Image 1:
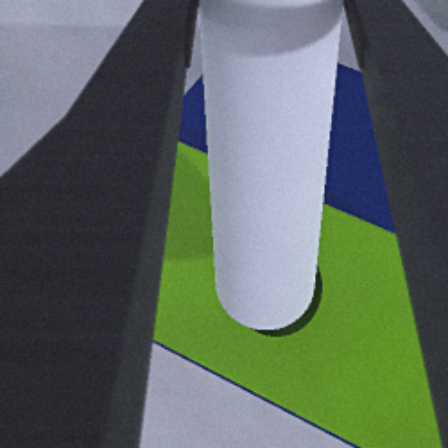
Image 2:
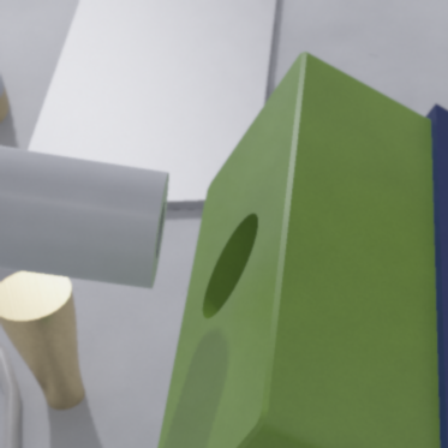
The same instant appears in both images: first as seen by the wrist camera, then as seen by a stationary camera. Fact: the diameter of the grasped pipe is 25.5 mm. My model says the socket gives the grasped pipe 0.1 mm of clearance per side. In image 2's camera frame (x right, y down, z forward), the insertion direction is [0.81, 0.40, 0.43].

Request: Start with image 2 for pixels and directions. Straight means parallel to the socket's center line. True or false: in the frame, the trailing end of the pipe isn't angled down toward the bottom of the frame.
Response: False
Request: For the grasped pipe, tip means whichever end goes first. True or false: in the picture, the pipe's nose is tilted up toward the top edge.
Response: True
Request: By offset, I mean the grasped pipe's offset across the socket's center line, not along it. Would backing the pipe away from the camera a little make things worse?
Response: No
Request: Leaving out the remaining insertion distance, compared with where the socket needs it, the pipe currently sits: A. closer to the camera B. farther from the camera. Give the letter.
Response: A
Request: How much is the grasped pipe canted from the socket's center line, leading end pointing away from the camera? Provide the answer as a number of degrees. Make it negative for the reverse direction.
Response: -14
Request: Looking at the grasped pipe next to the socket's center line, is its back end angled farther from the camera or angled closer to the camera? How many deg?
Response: Farther, 14 deg
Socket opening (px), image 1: (275, 285)
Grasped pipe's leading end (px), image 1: (265, 280)
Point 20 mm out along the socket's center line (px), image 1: (265, 275)
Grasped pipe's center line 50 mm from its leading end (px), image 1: (267, 169)
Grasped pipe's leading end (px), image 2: (160, 230)
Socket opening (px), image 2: (230, 265)
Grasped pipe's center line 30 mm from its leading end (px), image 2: (13, 209)
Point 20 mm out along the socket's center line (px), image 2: (145, 227)
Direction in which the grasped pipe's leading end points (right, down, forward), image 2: [0.97, 0.14, 0.22]
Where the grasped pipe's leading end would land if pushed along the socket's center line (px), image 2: (232, 263)
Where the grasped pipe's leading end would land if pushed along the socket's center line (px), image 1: (273, 289)
